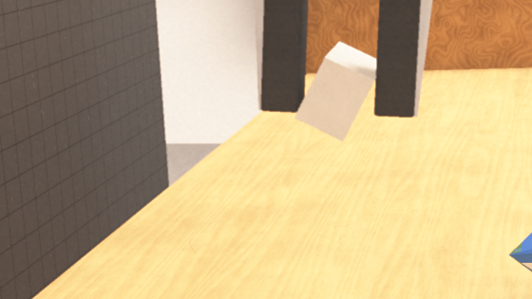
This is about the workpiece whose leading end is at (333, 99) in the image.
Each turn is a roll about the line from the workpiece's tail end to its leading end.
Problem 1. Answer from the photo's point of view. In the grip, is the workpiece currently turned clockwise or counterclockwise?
clockwise
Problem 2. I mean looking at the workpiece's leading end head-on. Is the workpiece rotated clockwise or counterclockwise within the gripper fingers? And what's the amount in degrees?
clockwise, 24°
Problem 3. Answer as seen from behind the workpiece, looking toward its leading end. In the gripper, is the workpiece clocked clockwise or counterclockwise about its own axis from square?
counterclockwise
